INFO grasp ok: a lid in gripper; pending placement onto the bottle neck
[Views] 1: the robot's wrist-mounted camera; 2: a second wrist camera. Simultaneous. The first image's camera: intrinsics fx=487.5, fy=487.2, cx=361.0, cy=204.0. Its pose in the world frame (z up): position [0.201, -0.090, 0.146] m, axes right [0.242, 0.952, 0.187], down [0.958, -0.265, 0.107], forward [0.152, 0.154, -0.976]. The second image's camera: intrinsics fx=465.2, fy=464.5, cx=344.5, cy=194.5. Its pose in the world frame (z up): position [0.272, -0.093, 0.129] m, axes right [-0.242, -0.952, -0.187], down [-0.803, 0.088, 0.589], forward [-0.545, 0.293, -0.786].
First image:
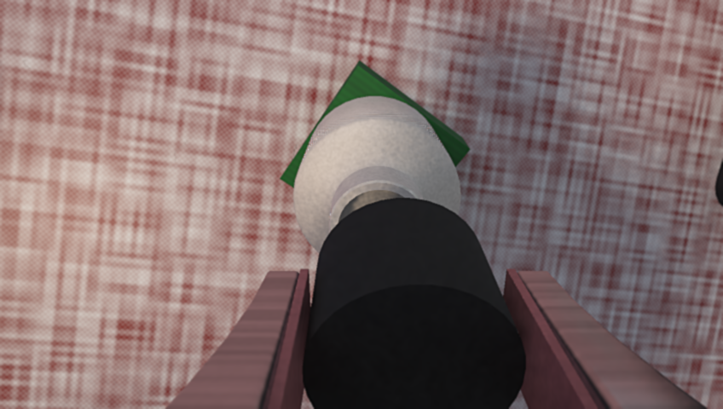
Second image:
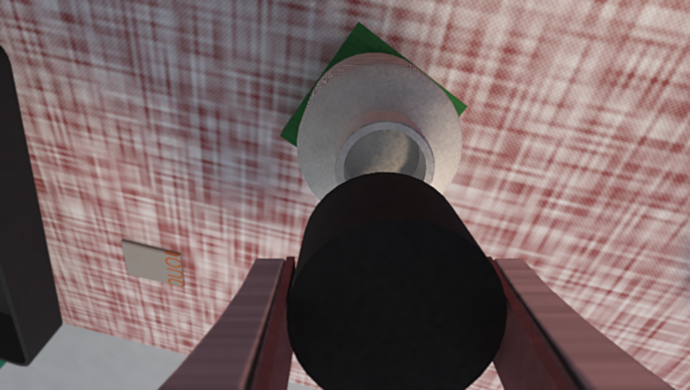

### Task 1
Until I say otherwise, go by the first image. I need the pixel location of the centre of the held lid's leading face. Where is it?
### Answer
(400, 271)
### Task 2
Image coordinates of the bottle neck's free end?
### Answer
(379, 228)
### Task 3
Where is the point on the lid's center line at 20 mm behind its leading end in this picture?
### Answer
(412, 369)
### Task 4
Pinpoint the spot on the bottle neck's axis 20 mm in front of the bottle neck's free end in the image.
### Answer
(383, 278)
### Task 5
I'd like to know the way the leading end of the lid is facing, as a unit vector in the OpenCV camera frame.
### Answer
[0.00, -0.44, 0.90]
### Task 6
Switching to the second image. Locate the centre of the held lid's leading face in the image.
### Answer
(382, 249)
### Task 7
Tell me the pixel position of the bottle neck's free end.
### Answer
(384, 170)
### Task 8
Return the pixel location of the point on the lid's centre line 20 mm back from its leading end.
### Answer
(395, 317)
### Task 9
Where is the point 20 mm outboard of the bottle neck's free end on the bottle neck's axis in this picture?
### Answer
(394, 208)
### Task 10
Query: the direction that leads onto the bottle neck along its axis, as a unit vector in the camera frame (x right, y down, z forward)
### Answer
[0.00, -0.37, 0.93]
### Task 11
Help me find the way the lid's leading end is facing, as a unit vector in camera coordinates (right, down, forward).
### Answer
[0.00, -0.29, 0.96]
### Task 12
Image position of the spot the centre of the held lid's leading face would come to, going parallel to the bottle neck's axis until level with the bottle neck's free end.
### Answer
(373, 190)
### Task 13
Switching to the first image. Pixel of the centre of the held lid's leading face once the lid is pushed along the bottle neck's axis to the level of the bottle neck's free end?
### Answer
(390, 208)
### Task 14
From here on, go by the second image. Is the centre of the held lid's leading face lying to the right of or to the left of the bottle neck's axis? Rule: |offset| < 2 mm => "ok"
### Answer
Left
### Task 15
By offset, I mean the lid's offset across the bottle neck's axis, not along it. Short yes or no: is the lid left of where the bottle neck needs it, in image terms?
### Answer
Yes
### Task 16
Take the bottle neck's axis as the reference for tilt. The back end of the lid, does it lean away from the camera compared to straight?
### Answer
No
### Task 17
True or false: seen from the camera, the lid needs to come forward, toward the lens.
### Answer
True
